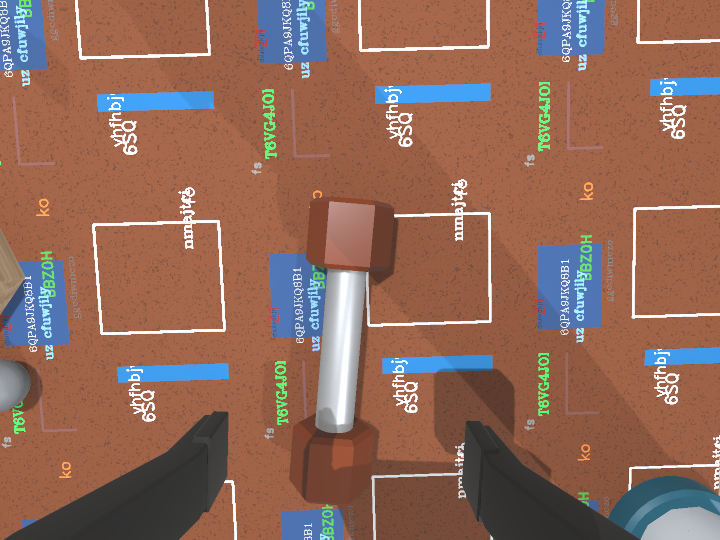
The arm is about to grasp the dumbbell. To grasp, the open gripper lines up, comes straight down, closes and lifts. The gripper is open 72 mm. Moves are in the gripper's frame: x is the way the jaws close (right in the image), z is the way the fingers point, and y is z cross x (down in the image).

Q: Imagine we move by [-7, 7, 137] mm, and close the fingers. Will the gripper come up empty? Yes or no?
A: Yes

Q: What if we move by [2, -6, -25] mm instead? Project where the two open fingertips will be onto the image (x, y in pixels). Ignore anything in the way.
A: [207, 468] and [494, 479]

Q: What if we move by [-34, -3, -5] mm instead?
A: [107, 439] and [353, 448]

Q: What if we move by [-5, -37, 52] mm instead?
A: [252, 300] and [427, 307]

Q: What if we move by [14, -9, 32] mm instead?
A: [289, 384] and [482, 391]
